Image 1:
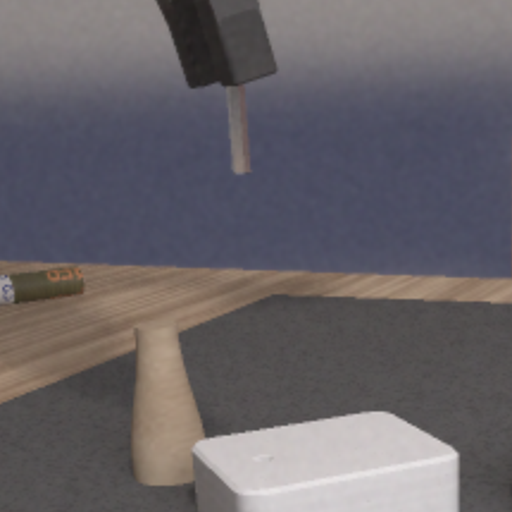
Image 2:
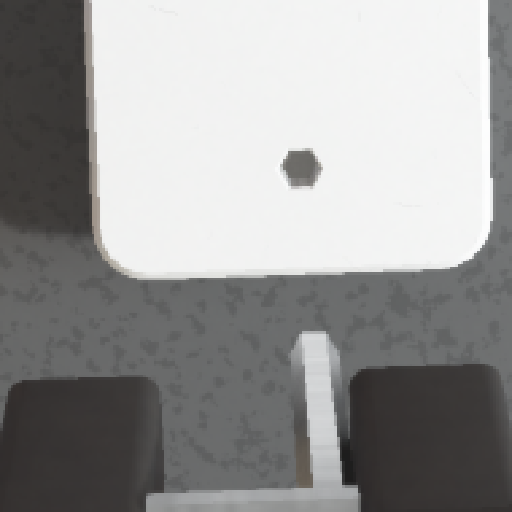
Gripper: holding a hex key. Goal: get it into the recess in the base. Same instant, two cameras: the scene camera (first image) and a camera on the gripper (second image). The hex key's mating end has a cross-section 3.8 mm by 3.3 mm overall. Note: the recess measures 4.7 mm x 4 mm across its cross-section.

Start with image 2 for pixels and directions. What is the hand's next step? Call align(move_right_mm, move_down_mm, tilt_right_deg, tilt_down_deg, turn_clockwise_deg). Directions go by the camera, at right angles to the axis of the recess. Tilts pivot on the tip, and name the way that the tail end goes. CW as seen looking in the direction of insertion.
align(-0.2, 0.1, 0, 0, 0)
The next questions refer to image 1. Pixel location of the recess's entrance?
(263,458)
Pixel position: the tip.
(241,173)
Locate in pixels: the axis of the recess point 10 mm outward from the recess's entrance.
(259,416)
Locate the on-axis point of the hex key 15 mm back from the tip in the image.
(236,96)
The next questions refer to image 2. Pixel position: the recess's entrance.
(299,169)
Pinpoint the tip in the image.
(314,352)
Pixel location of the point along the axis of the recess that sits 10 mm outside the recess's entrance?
(300,191)
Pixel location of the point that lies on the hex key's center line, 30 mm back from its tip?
(327,501)
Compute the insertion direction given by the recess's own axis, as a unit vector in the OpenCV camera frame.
[-0.01, -0.10, 1.00]
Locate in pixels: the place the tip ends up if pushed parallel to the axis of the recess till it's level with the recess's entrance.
(301,167)
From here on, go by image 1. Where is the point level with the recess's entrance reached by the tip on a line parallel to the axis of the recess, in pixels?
(264,458)
